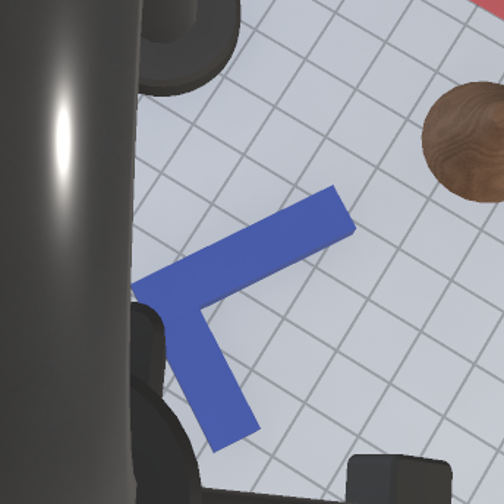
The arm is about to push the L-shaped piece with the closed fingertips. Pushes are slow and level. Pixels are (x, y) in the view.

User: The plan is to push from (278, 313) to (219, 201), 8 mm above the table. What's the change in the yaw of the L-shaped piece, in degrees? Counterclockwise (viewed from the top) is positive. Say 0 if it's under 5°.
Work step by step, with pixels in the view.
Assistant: In the view, it goes mostly up.
The center of mass is at (229, 303).
The push's line passes right of the center of mass.
Pushing up, right of the center of mass, turns it counterclockwise.
Answer: 39
